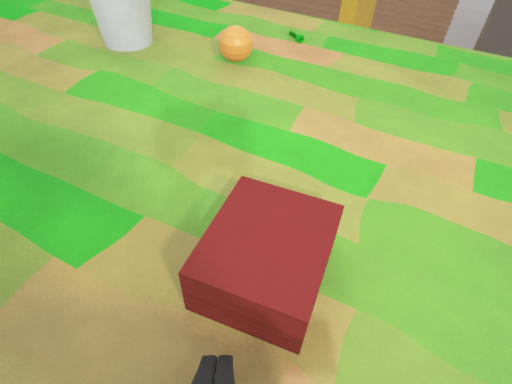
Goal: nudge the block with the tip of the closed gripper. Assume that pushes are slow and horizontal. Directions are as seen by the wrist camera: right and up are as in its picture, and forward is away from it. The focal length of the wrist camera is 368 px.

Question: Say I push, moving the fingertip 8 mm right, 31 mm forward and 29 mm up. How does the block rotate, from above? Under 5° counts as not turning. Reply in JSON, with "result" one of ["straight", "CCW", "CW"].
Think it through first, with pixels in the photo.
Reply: The push goes from (217, 374) to (239, 284).
In the photo, it goes mostly up.
The center of mass is at (267, 255). Projected to the push's height, it's at (266, 264).
The push's line passes left of the center of mass.
Pushing up, left of the center of mass, turns it clockwise.
Answer: {"result": "CW"}

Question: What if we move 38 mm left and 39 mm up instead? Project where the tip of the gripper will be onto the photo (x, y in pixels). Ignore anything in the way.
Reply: (125, 279)
